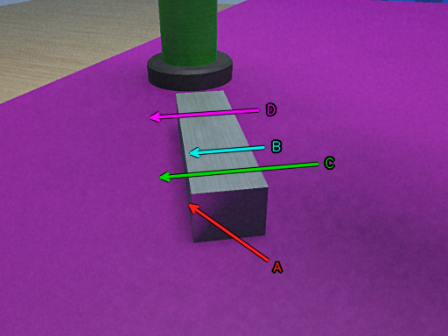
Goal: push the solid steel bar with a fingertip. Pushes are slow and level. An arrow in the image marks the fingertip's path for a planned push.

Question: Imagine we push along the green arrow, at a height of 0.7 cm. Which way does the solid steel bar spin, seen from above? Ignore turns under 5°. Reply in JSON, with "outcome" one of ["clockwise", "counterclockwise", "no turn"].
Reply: {"outcome": "clockwise"}

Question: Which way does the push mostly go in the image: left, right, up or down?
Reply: left

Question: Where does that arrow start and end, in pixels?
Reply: From [317, 164] to [161, 177]
